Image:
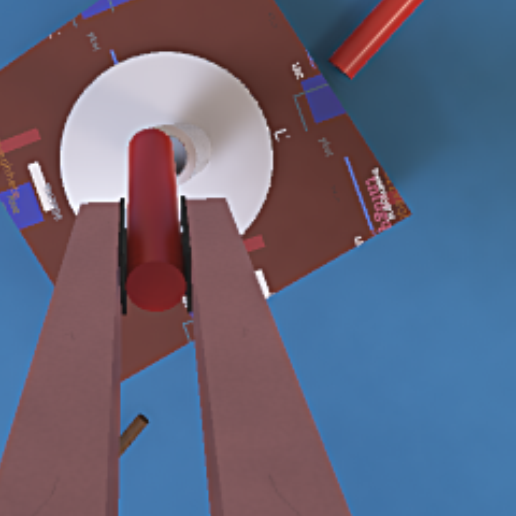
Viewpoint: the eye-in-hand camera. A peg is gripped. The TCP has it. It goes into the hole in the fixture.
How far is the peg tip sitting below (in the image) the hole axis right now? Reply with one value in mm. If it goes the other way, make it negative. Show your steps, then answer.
Tip at (150, 149), hole at (164, 157)
Gap along the axis ≈ 9.5 mm
Pushed straight in, it lands at (156, 147)
Its miss has a component of 9.8 px up in the image
Scale that way ≈ 4.26 px/mm
Offset = 9.8 / 4.26 = 2.3 mm
Answer: -2.3
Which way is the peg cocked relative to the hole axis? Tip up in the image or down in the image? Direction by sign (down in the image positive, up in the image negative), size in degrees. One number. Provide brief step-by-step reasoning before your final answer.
Tip at (150, 149)
50 mm back along its center line: (155, 264)
If it were straight, that would be at (108, 159)
The difference has a component of 105.8 px down in the image
At about 5.73 px/mm, that's 105.8 / 5.73 = 18.5 mm
Its back end leans asin(18.5 / 50) = 22° that way, so its tip points up in the image
Answer: -22
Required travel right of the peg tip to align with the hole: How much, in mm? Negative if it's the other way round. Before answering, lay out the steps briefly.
Tip at (150, 149), hole at (164, 157)
Gap along the axis ≈ 9.5 mm
Pushed straight in, it lands at (156, 147)
Its miss has a component of 7.8 px left
Scale that way ≈ 4.24 px/mm
Offset = 7.8 / 4.24 = 1.8 mm
Answer: 1.8
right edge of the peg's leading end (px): (173, 147)
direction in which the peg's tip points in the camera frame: [0.06, -0.46, 0.89]
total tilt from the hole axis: 23 deg
